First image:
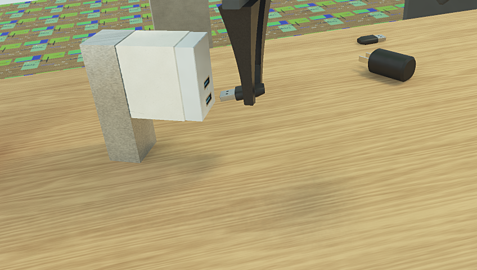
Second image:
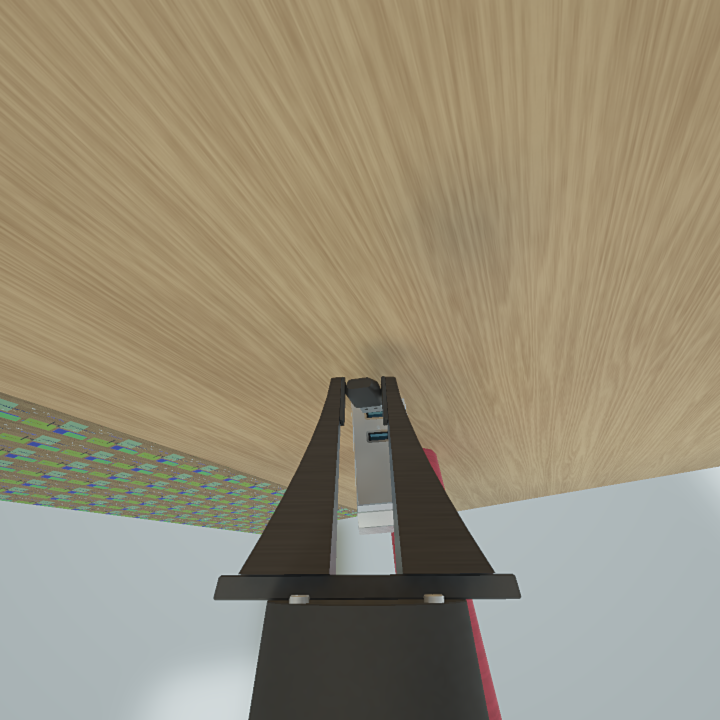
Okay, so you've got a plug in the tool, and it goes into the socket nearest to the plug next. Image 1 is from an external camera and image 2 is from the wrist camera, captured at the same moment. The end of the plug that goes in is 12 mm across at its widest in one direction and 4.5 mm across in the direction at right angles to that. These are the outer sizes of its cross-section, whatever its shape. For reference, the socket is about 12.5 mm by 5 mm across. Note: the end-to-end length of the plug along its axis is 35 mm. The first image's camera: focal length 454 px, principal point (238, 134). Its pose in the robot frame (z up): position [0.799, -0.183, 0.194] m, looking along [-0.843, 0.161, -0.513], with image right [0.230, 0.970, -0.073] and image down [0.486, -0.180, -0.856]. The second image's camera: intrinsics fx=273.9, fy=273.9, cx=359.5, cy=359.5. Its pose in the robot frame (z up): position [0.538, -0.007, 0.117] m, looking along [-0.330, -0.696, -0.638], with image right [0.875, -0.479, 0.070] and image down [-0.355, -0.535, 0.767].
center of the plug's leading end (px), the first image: (220, 96)
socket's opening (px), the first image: (208, 99)
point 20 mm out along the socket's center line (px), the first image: (233, 100)
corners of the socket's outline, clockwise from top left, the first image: (210, 92), (211, 98), (206, 105), (206, 99)
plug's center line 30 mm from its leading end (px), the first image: (258, 89)
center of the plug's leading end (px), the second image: (372, 408)
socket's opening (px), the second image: (376, 413)
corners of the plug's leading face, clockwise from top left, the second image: (362, 405), (383, 403), (383, 411), (362, 413)
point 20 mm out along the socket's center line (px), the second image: (377, 395)
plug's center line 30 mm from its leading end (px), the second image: (361, 387)
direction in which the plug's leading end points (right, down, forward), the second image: [0.23, 0.49, 0.84]
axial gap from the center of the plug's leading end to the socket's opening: 9 mm
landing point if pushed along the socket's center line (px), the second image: (372, 416)
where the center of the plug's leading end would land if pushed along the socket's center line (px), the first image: (209, 96)
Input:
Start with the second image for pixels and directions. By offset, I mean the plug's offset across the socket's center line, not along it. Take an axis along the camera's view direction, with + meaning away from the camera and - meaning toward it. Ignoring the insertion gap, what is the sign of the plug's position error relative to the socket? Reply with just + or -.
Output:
-
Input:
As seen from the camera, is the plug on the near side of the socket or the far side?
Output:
near
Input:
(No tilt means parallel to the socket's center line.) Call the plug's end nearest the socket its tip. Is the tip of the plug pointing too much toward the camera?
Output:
No
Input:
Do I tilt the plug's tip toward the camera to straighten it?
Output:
Yes.
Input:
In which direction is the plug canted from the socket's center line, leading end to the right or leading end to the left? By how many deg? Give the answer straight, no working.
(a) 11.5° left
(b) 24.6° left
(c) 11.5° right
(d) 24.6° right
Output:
c
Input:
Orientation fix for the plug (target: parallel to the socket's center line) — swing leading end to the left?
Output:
yes
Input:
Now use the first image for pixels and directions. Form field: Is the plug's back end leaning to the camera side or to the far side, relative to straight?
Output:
The back end leans 7.7° to the far side.
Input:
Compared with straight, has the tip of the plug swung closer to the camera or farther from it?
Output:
closer
